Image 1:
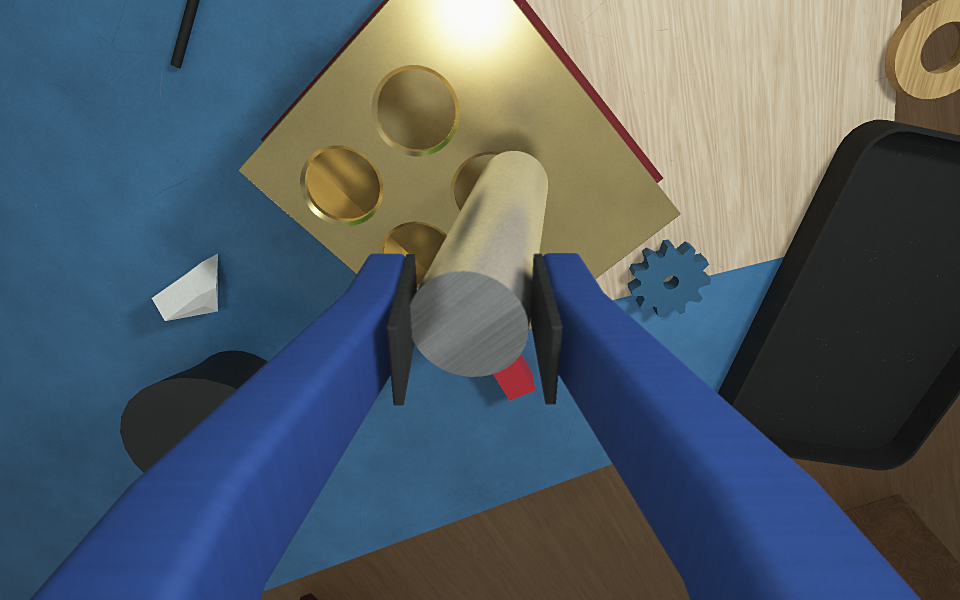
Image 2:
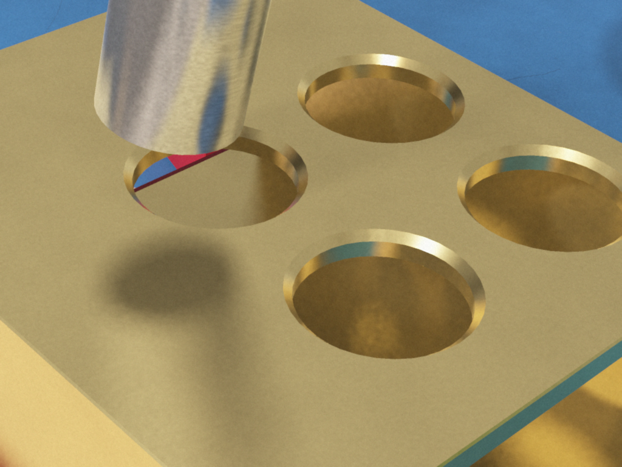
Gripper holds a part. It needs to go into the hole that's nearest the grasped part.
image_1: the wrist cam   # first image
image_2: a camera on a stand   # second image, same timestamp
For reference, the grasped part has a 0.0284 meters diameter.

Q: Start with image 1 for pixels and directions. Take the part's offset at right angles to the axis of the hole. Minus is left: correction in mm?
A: -10.2 mm

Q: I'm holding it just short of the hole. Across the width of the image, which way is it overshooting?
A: To the right.

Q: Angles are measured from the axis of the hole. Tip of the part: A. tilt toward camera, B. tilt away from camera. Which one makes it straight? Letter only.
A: A

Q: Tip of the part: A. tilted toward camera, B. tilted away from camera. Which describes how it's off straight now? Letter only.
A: B

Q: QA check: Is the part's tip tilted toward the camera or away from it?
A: The tip is tilted 1.6° away from the camera.

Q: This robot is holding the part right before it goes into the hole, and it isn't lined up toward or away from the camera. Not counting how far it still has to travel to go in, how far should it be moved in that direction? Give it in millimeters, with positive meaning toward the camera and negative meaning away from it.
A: -7.8 mm

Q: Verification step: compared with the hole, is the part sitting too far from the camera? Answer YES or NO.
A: NO

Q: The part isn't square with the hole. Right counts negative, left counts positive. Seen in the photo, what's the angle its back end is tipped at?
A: 8.9°

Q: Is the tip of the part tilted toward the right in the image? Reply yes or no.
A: yes
